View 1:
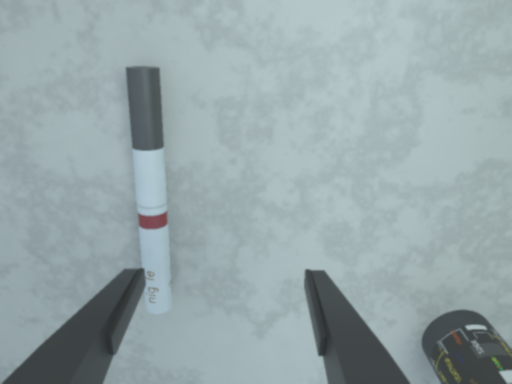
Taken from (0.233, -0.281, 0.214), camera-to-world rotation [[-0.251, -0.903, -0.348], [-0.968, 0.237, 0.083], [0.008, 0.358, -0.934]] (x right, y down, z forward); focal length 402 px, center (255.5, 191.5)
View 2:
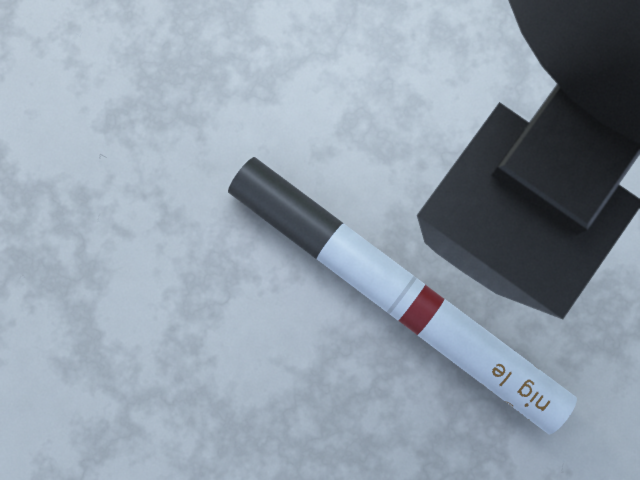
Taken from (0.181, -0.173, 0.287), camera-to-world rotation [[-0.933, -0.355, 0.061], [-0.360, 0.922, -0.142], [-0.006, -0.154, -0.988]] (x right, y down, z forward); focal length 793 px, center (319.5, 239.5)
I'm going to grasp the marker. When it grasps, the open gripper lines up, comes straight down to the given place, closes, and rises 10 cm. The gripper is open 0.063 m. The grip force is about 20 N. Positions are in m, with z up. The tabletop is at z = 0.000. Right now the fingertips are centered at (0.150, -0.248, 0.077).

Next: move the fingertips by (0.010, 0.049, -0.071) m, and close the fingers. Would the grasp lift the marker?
Yes.

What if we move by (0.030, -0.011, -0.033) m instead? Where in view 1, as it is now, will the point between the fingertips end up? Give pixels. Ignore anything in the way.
(234, 174)

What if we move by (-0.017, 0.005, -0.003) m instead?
(225, 308)

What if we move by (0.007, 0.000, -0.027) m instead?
(224, 230)

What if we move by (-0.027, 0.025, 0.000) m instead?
(186, 342)
